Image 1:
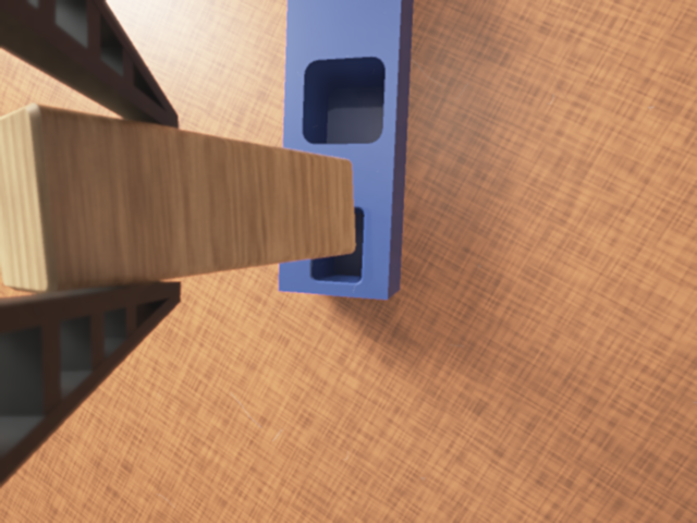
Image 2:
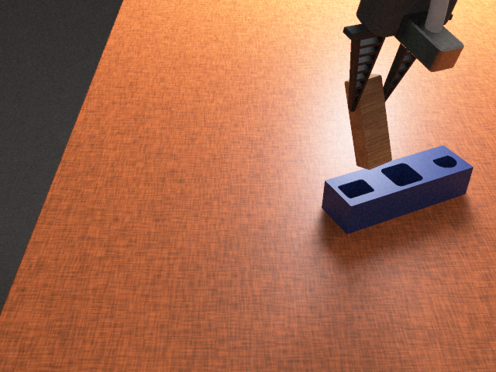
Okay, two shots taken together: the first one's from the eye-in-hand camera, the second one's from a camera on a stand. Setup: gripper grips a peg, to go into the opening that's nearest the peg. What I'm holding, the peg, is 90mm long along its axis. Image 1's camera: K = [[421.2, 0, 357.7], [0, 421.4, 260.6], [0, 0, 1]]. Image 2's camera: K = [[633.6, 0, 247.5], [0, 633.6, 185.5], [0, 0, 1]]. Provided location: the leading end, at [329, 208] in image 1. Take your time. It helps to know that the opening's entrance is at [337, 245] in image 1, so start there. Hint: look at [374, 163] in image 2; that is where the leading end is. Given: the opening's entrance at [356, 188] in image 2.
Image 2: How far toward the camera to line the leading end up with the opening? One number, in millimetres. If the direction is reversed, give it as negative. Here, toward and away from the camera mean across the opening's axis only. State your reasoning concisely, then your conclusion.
Image 2: leading end at [374, 163], opening at [356, 188]
Image 1: leading end at [329, 208], opening at [337, 245]
Let g be the gap along the axis, d the offset away from image 2's camera, and s the offset to the right in image 2
s ≈ 14.4 mm
In image 2 it looks 28.6 mm out along the axis: 0.81 g + 0.59 d - 0.01 s = 28.6
In image 1 it looks -13.1 mm across the axis (down is positive): -0.7 d - 0.71 s = -13.1
Solving: g = 32.5 mm, d = 4.1 mm
Answer: 4.1
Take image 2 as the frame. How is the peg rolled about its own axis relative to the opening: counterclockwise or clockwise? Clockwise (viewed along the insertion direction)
Counterclockwise
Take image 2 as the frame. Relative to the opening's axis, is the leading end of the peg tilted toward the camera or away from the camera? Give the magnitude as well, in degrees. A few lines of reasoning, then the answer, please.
If it were straight, the peg would be seen about 57° from end-on
It's seen about 70° from end-on
Its tail end leans 70 - 57 = 13° away from the camera, so its leading end points toward the camera
Answer: Toward, 13°
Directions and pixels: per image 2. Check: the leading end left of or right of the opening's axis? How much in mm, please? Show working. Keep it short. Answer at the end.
Leading end at [374, 163], opening at [356, 188]
Gap along the axis ≈ 32.4 mm
Pushed straight in, it lands at [370, 188]
Its miss has a component of 13.7 px right
Scale that way ≈ 0.96 px/mm
Offset = 13.7 / 0.96 = 14.3 mm
Answer: Right, 14.3 mm
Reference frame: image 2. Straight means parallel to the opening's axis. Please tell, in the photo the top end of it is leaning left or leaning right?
left
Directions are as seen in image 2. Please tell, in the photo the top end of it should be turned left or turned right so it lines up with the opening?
right
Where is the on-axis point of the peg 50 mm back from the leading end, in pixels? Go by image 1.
[210, 206]
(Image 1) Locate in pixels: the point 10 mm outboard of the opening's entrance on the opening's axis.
[330, 245]
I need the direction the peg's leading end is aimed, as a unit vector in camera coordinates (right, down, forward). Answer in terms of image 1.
[0.55, -0.10, 0.83]
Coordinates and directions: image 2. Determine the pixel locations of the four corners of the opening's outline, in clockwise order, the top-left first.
[337, 186], [362, 179], [374, 190], [349, 198]
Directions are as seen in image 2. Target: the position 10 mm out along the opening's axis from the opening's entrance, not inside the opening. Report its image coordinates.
[357, 181]
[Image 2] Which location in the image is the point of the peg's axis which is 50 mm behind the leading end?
[368, 117]
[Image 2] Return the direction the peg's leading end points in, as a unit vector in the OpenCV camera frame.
[0.20, 0.92, 0.35]
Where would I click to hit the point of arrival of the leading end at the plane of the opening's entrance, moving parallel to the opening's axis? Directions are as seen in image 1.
[352, 213]
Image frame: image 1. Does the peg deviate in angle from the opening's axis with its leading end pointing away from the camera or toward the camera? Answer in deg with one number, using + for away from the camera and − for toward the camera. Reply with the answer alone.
-19
